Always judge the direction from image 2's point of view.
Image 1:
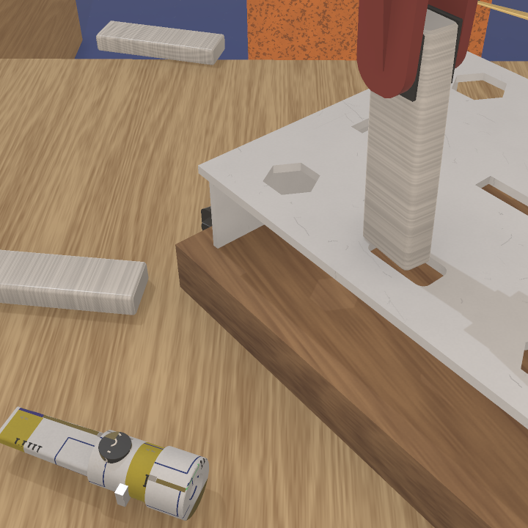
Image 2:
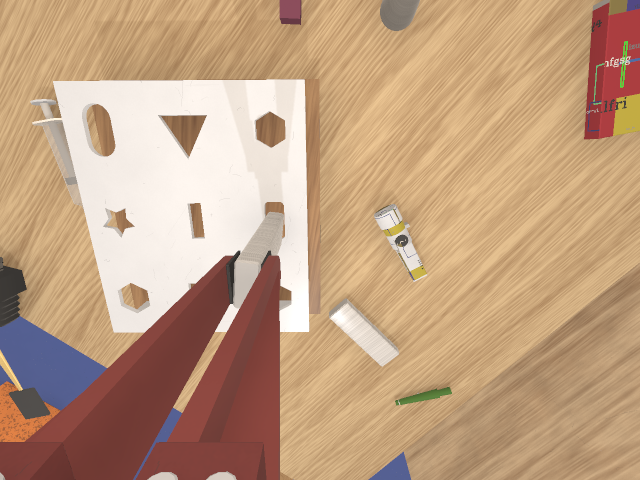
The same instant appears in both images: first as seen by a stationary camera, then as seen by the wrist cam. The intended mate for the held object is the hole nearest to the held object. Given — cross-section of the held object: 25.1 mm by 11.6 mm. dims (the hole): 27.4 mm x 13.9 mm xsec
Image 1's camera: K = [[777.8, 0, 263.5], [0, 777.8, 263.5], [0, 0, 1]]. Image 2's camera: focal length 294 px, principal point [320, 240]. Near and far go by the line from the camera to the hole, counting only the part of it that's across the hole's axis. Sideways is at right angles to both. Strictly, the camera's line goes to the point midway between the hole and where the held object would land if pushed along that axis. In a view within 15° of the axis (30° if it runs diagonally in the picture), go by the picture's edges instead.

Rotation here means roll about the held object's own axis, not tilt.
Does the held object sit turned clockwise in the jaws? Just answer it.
yes

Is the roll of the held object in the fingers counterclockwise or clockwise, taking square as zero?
clockwise
